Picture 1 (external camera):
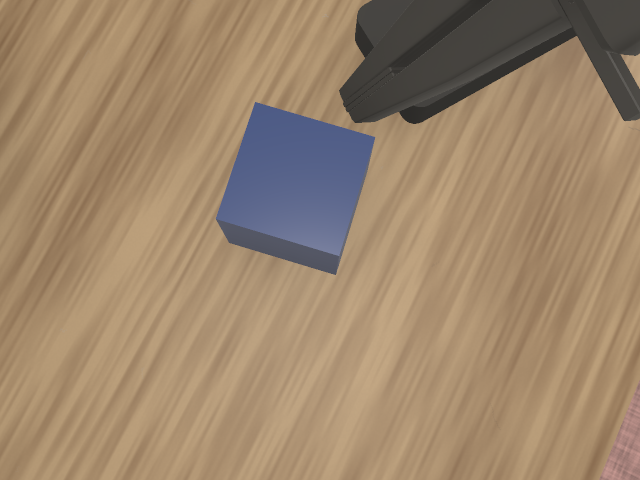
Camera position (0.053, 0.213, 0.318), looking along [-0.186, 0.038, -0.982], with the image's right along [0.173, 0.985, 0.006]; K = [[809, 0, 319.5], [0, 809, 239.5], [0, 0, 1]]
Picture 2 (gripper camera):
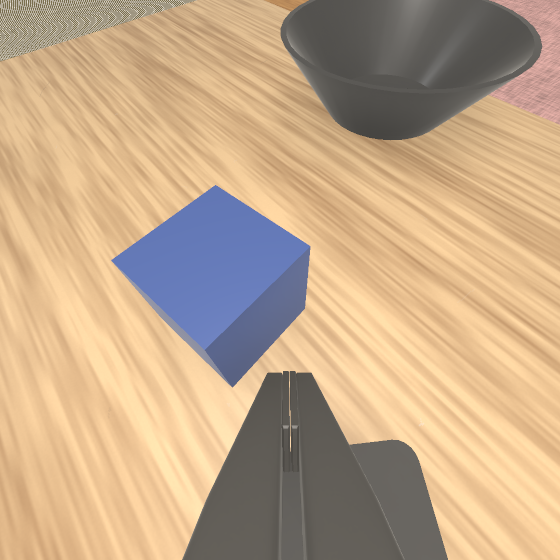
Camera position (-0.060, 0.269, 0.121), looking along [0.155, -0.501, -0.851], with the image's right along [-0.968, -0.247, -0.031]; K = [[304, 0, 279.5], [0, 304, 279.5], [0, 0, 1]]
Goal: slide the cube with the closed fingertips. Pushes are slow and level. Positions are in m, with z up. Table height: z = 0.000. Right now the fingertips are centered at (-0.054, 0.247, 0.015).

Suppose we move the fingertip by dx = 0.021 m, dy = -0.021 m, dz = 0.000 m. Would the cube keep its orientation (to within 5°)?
Yes
